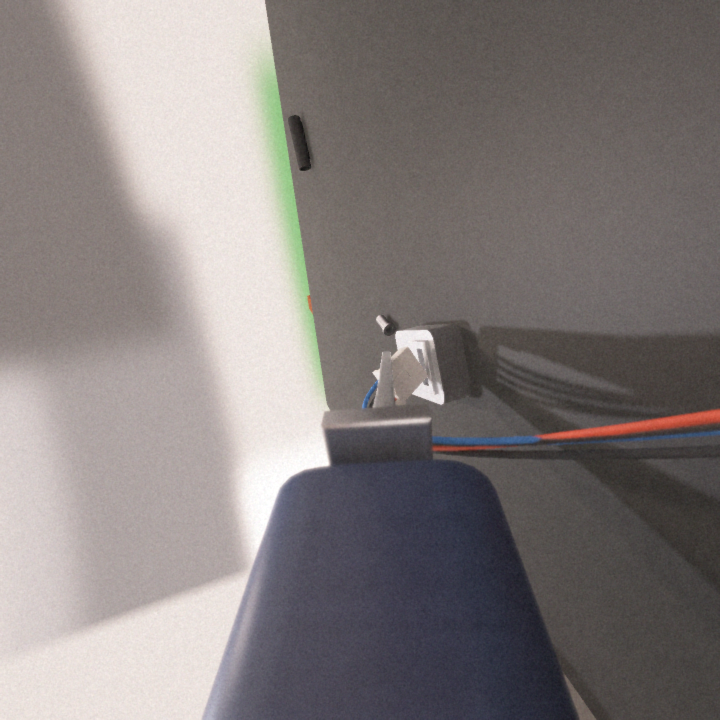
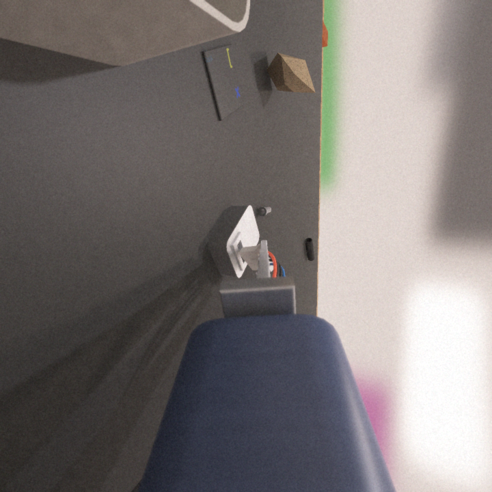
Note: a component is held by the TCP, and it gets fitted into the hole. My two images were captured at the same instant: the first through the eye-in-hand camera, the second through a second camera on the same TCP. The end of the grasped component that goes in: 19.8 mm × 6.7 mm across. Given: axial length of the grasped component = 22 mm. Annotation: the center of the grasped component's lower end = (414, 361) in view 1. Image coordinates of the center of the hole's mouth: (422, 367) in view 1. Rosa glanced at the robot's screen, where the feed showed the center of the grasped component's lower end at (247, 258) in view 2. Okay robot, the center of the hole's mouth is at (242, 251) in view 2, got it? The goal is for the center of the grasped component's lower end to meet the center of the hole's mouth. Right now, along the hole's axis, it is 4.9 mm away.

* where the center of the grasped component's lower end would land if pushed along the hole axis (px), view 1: (423, 359)
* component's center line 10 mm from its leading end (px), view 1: (402, 373)
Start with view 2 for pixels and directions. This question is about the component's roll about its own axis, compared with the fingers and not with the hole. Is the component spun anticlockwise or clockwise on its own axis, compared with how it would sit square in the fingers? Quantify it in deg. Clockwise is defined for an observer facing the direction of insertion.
22° anticlockwise
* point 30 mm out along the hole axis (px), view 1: (370, 381)
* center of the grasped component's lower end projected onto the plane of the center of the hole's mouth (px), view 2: (242, 258)
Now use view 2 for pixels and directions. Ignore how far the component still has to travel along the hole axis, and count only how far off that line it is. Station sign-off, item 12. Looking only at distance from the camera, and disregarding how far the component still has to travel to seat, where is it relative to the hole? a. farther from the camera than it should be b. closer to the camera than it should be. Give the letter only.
a
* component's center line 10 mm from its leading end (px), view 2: (255, 258)
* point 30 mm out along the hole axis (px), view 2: (278, 255)
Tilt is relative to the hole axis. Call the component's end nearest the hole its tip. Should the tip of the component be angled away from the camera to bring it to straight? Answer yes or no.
no
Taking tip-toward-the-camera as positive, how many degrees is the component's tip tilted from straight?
-29 degrees
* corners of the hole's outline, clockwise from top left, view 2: (240, 239), (246, 257), (243, 263), (237, 245)
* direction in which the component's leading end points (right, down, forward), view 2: [-0.60, 0.07, 0.80]
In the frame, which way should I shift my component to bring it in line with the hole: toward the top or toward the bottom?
top
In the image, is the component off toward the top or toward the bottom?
Bottom
